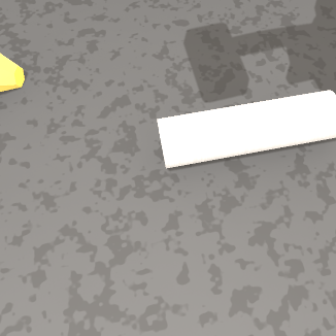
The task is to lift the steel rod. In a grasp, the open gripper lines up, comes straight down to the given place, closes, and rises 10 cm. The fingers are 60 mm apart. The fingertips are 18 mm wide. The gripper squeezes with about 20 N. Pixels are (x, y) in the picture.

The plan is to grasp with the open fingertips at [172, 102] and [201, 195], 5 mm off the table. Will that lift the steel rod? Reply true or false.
true
